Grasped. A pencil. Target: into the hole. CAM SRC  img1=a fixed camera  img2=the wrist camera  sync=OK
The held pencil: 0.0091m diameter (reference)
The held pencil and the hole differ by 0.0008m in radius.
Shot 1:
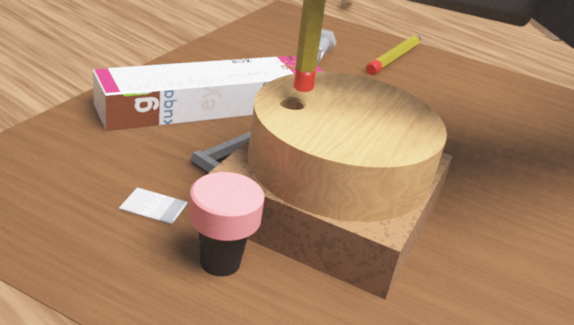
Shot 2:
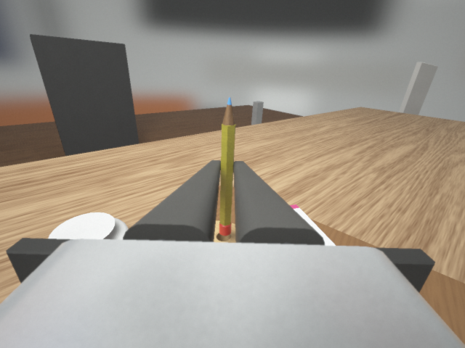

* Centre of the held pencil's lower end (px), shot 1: (303, 88)
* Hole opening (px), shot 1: (292, 103)
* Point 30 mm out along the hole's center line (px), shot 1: (302, 39)
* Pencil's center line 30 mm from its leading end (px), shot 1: (311, 23)
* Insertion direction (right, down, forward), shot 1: [-0.14, 0.83, 0.53]
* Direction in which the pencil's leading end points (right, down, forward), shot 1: [-0.10, 0.83, 0.55]
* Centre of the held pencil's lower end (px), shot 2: (225, 232)
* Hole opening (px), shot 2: (223, 235)
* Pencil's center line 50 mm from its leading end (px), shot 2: (227, 172)
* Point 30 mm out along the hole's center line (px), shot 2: (224, 203)
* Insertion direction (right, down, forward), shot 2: [-0.04, 0.91, 0.41]
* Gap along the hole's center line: 6.8 mm
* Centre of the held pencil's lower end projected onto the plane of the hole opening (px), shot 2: (224, 239)
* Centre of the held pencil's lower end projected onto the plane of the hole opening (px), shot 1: (300, 102)
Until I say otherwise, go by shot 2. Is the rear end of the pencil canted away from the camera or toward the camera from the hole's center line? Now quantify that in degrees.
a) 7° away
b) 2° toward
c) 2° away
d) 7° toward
c
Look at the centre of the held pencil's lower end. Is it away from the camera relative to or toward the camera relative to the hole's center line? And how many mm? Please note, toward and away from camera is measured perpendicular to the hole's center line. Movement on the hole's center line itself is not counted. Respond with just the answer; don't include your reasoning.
Toward, 4.2 mm
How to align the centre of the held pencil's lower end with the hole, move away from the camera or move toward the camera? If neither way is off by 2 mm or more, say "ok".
Away
